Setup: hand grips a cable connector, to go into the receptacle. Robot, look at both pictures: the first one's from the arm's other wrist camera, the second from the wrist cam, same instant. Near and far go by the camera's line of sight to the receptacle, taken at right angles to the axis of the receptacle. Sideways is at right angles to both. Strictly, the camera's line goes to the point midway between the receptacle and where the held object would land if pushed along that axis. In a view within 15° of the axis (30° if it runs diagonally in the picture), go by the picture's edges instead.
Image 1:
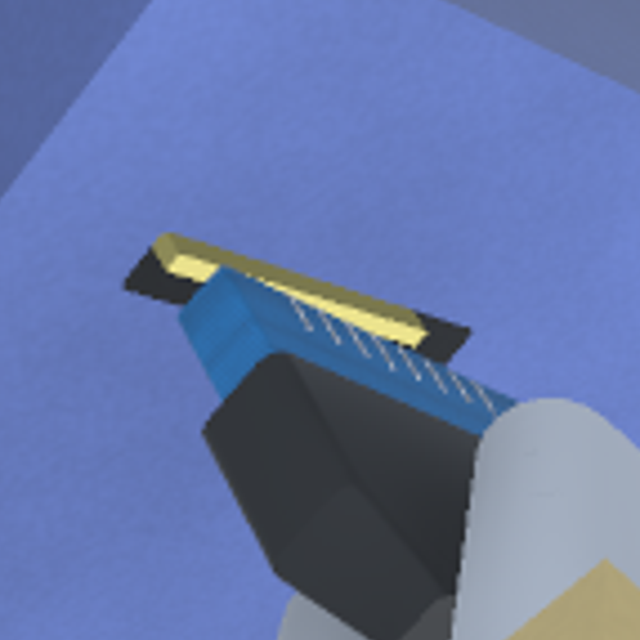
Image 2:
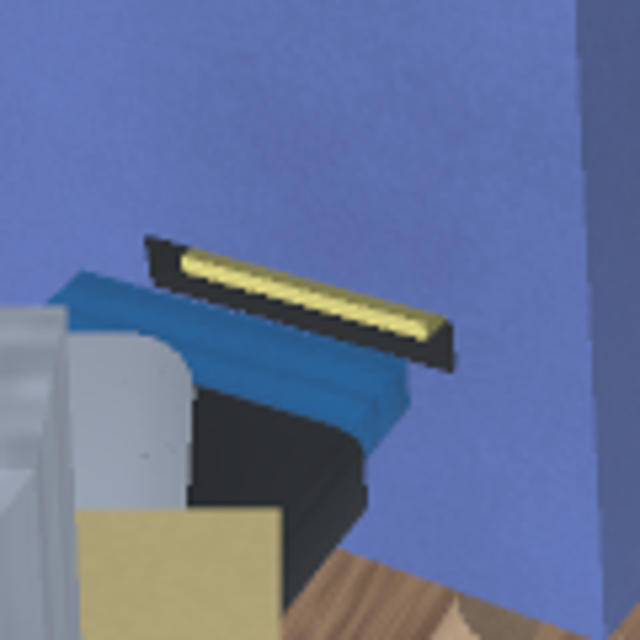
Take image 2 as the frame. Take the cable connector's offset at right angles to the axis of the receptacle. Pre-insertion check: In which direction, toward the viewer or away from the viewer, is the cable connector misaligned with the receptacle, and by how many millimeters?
Away from the viewer, 1 mm

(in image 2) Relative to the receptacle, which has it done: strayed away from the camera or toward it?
away

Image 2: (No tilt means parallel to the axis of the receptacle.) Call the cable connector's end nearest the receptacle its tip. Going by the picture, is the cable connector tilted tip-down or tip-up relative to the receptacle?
tip-up

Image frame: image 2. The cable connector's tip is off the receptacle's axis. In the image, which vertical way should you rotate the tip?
Down

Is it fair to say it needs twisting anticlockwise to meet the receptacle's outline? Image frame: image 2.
Yes

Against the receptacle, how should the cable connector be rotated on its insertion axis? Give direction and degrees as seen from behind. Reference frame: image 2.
Anticlockwise 4°

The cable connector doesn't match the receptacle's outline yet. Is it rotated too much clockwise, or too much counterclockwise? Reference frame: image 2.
It's rotated too much clockwise.

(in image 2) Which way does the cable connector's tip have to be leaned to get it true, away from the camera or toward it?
Toward
